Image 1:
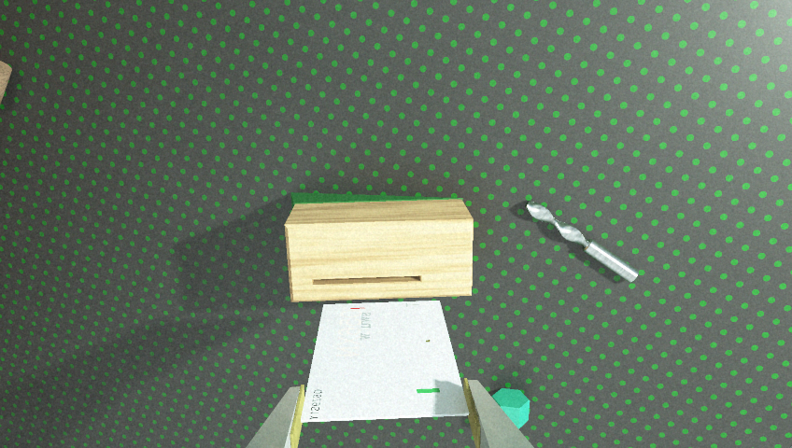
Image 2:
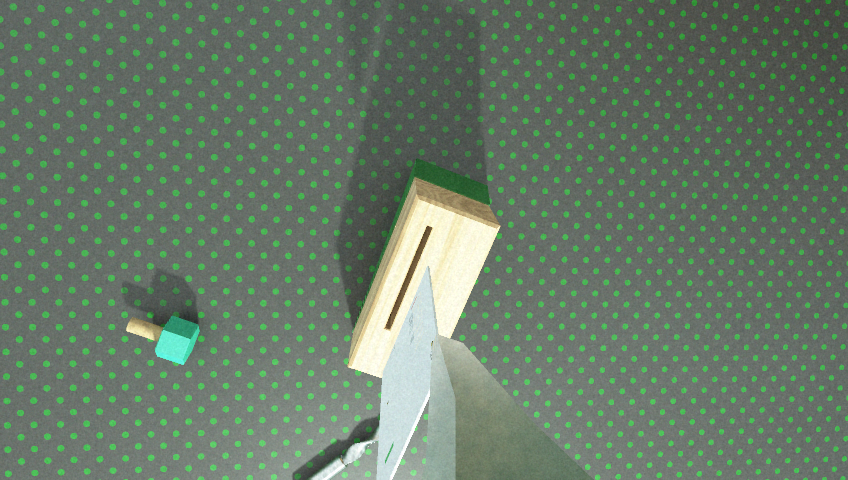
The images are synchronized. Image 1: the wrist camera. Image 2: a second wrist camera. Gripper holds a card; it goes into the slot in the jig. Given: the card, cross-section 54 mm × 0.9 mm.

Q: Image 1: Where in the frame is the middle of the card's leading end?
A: (381, 303)
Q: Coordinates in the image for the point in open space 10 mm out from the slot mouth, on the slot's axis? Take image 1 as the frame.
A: (366, 288)
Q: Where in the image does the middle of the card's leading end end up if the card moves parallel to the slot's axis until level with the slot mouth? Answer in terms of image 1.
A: (381, 278)
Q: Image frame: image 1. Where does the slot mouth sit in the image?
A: (366, 280)
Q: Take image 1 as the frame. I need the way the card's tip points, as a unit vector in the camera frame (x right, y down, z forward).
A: [-0.04, -0.29, 0.96]
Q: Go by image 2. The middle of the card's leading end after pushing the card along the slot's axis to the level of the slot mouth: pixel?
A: (404, 293)
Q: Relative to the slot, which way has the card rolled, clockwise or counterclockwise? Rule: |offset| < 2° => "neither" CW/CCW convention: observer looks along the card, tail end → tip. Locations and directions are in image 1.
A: neither
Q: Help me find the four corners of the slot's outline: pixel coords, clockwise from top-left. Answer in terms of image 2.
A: (426, 225), (432, 227), (390, 330), (384, 328)
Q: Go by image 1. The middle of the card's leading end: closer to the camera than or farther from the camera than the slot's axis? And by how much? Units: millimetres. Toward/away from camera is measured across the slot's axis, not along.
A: 1.5 mm closer
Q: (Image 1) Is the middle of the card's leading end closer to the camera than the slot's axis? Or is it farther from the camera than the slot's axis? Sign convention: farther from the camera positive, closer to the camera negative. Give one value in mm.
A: -1.5
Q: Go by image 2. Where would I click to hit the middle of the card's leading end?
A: (405, 320)
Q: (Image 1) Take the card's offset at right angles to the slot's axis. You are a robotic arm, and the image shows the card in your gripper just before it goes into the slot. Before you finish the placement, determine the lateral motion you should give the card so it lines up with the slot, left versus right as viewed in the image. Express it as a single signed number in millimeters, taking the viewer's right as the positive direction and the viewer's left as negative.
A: -7.5 mm
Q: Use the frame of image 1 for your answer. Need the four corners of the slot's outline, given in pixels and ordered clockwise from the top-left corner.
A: (311, 279), (420, 276), (420, 281), (312, 285)
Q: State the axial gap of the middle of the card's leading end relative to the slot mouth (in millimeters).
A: 30.3
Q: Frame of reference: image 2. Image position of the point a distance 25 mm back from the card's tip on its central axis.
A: (405, 347)
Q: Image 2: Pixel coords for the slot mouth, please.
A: (408, 279)
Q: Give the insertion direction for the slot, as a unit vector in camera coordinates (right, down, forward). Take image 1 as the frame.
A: [-0.04, -0.29, 0.96]
